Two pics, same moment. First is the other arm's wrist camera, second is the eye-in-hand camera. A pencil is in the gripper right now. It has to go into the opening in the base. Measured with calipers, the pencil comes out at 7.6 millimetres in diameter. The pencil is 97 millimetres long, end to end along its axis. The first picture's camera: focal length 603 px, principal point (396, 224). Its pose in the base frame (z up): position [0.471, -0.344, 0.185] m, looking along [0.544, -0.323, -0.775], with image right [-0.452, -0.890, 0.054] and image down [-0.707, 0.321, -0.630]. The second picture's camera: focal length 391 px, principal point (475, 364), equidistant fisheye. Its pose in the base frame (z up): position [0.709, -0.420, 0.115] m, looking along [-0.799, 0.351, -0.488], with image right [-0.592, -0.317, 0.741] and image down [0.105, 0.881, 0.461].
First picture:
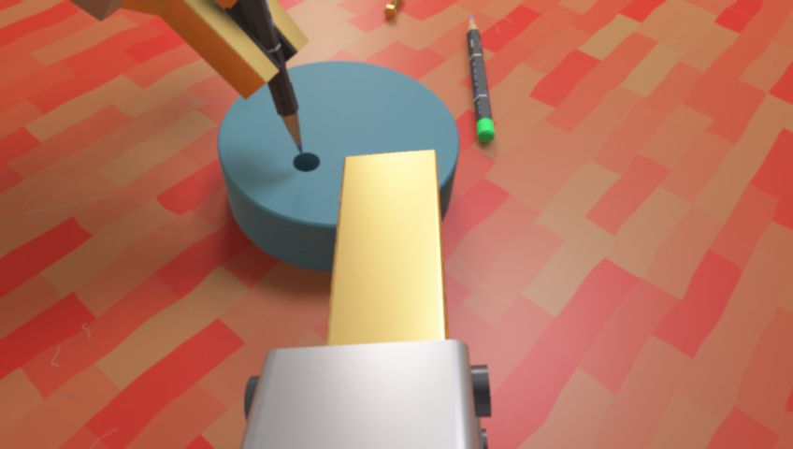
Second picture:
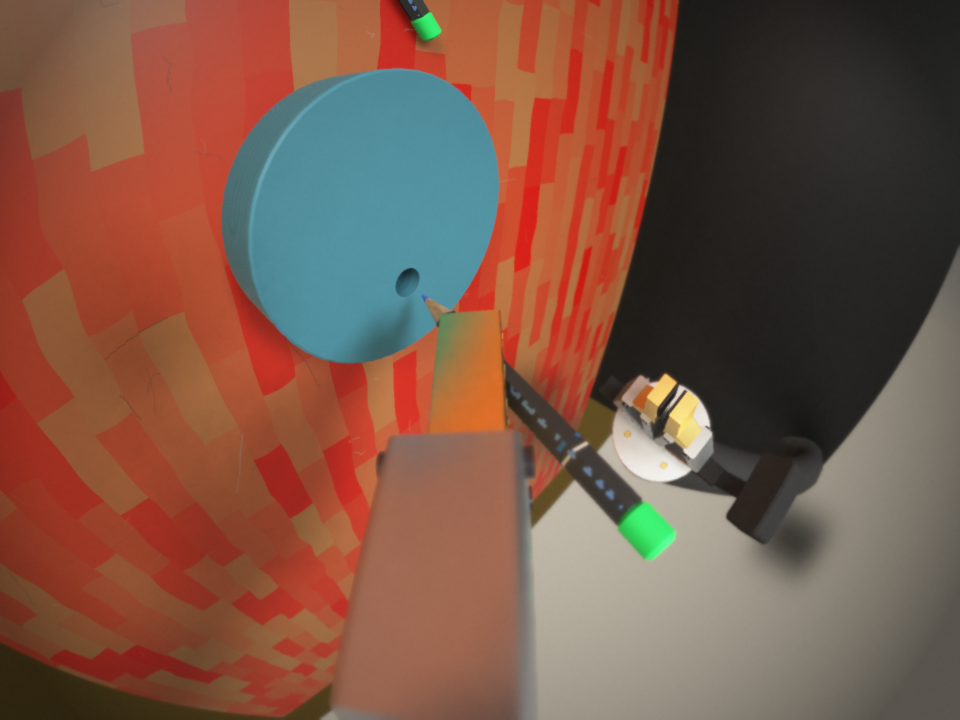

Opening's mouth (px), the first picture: (306, 162)
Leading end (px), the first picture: (301, 154)
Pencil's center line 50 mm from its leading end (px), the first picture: (258, 16)
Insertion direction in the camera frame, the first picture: [-0.05, 0.63, 0.77]
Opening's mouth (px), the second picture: (407, 282)
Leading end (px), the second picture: (422, 295)
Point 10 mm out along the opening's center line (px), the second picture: (428, 293)
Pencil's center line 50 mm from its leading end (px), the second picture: (515, 391)
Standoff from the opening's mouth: 6 mm
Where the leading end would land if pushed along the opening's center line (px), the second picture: (409, 288)
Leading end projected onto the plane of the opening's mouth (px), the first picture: (303, 166)

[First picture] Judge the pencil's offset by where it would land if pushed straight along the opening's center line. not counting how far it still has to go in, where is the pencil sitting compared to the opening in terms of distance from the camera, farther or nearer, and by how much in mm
nearer, 2 mm

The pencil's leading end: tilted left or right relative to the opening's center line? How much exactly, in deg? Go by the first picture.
Right, 10°

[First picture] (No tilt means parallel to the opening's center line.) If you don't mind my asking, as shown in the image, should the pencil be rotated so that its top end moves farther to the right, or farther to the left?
Its top end should move 10° farther to the right.

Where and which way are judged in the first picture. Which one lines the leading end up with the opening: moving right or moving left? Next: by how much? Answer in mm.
Right, 1 mm

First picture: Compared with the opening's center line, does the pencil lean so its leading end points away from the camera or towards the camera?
Towards

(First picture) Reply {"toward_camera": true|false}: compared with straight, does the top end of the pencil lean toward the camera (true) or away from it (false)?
{"toward_camera": false}
